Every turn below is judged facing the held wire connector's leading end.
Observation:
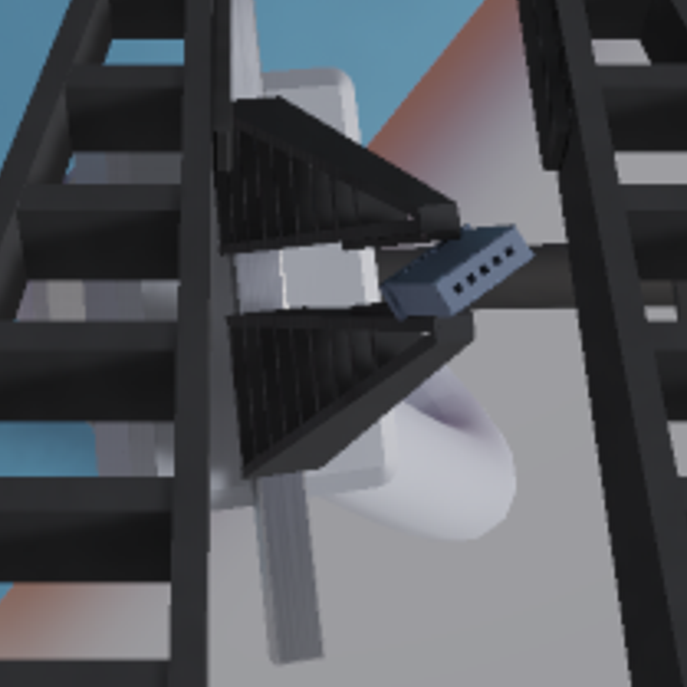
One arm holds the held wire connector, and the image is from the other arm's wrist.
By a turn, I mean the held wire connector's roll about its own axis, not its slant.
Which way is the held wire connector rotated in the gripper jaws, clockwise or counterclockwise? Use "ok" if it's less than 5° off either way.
counterclockwise
